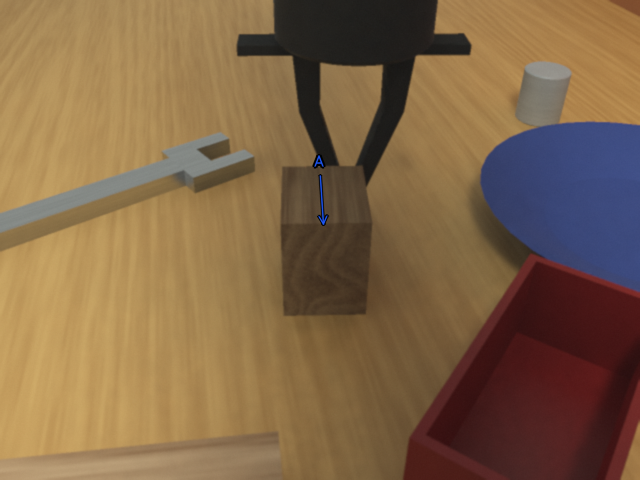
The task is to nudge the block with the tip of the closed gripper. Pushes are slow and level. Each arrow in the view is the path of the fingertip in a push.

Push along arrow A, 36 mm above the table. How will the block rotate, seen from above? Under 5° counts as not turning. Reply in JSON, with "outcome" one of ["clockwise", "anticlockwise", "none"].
{"outcome": "none"}
